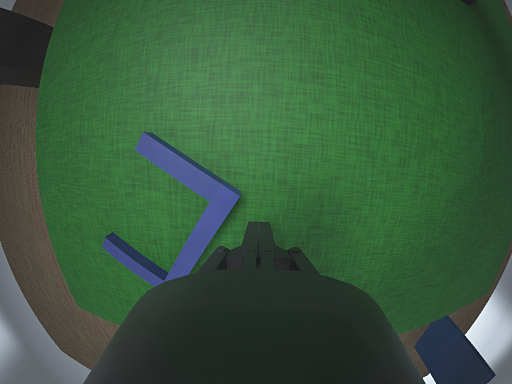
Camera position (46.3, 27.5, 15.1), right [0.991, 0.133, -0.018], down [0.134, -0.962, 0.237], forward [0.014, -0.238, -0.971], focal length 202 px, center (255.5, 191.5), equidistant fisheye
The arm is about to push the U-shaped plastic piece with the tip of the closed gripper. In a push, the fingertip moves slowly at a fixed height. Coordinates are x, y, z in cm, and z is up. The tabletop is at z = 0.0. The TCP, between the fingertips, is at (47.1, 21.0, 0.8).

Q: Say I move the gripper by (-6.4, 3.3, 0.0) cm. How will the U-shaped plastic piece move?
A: It slides, and turns counterclockwise by about 30° (seen from above).
